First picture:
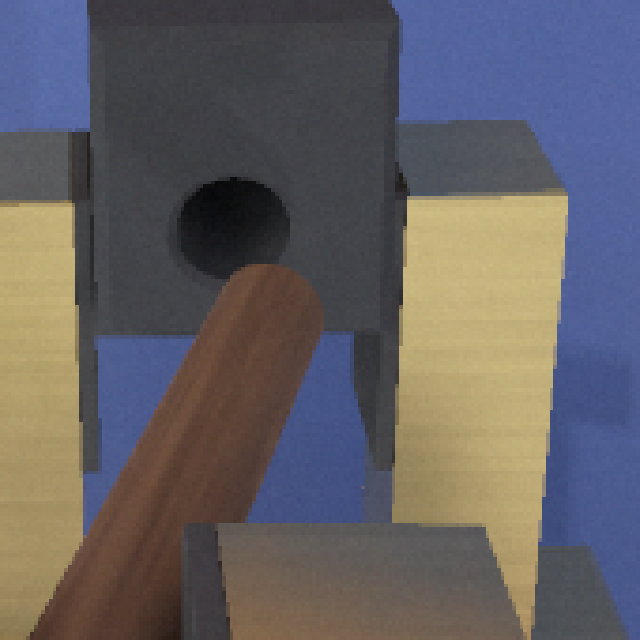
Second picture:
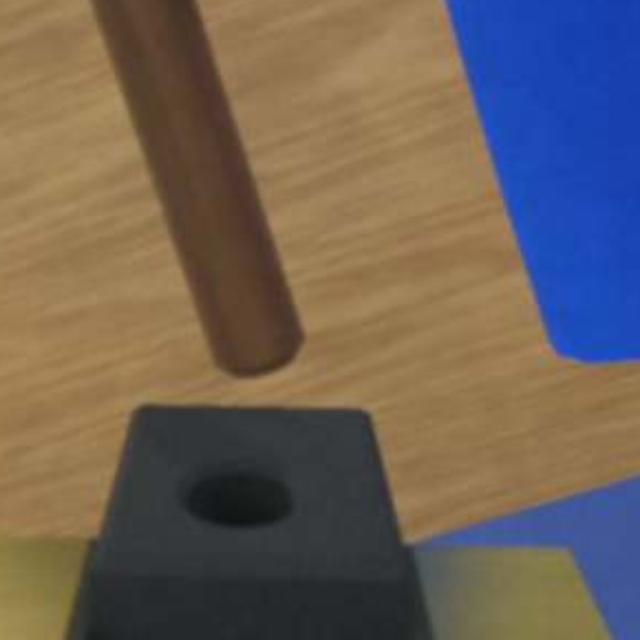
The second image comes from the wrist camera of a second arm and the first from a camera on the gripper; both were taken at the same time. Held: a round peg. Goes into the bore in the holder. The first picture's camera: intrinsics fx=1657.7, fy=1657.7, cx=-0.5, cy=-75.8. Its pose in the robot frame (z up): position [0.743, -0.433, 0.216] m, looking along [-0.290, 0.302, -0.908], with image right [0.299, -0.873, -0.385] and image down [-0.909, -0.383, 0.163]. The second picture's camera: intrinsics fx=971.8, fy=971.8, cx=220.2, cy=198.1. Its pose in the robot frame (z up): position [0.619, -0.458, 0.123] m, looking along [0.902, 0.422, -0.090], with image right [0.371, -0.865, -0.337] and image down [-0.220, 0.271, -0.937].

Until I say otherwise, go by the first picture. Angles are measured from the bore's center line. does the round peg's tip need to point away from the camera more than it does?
no
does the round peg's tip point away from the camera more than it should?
yes
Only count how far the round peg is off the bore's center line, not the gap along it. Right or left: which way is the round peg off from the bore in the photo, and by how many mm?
Right, 1.9 mm
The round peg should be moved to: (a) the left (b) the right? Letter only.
a
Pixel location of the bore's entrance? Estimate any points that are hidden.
x=234, y=234
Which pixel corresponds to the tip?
x=275, y=305
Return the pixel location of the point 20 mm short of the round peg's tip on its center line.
x=209, y=442
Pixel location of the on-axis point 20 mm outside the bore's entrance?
x=262, y=371
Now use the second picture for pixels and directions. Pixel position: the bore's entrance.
x=240, y=491
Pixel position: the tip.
x=264, y=364
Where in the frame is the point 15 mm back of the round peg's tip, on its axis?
x=206, y=190
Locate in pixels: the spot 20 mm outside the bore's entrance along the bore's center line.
x=241, y=262
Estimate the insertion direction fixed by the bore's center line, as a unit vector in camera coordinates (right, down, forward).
[0.00, 0.97, 0.24]
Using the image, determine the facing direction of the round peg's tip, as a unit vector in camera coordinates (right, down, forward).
[0.31, 0.94, 0.15]
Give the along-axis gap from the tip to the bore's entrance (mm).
11.4
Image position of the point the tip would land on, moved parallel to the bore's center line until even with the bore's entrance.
x=263, y=491
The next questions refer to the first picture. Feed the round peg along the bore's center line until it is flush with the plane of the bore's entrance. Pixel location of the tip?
x=258, y=232
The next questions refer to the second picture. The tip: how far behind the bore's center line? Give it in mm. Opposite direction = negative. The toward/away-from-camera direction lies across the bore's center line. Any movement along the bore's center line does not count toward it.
0.1
